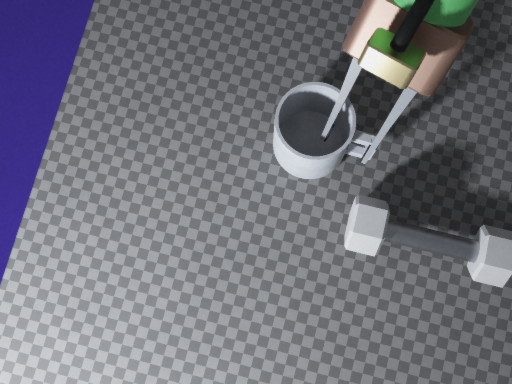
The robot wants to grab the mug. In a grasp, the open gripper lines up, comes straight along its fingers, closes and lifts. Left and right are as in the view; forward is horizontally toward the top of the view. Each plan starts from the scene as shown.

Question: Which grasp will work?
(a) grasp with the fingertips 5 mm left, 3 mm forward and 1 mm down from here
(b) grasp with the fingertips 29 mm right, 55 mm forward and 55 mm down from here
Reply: (a)

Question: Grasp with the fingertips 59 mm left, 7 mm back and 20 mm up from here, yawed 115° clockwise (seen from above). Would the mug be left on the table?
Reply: Yes

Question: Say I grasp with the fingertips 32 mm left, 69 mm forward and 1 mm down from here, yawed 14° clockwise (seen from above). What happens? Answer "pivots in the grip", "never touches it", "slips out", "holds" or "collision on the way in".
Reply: collision on the way in

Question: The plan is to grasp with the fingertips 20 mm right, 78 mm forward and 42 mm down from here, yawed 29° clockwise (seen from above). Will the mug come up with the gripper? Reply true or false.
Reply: false

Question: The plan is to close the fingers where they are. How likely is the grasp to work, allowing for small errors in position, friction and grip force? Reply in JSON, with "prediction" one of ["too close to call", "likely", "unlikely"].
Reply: {"prediction": "likely"}
